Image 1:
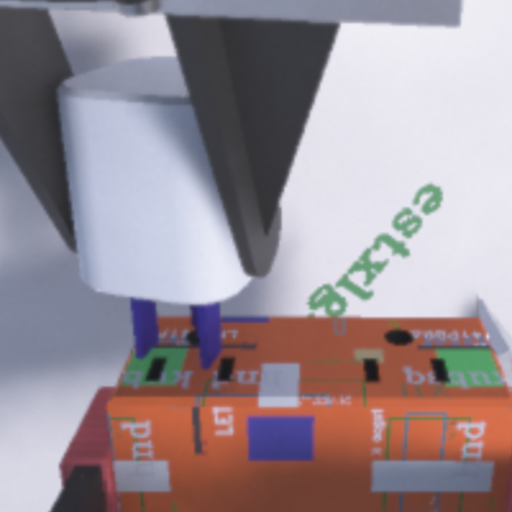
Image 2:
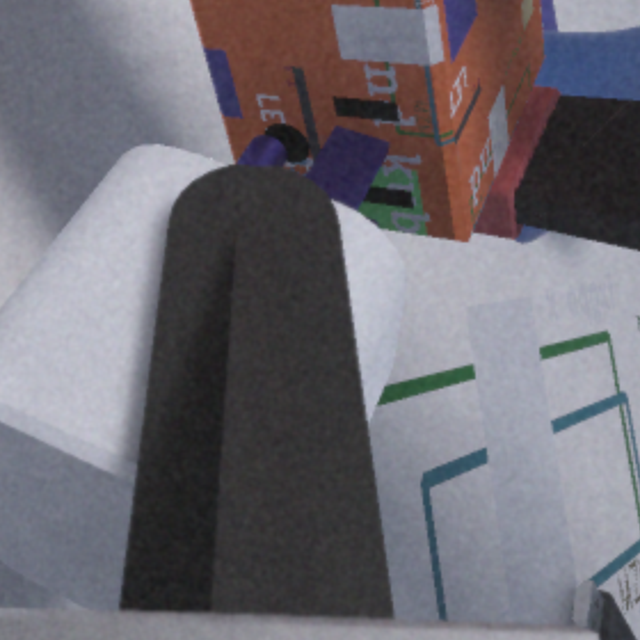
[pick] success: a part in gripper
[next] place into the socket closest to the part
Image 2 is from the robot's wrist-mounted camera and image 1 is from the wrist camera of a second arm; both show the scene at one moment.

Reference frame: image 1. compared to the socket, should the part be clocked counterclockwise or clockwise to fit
counterclockwise
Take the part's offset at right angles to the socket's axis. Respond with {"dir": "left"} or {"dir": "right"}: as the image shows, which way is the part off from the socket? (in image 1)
{"dir": "left"}
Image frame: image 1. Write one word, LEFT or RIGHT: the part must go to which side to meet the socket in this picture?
RIGHT
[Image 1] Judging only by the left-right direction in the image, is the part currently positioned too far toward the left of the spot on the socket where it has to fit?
Yes
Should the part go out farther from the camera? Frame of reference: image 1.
No
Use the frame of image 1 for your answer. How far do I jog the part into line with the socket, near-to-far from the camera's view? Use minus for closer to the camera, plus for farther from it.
-1.6 mm
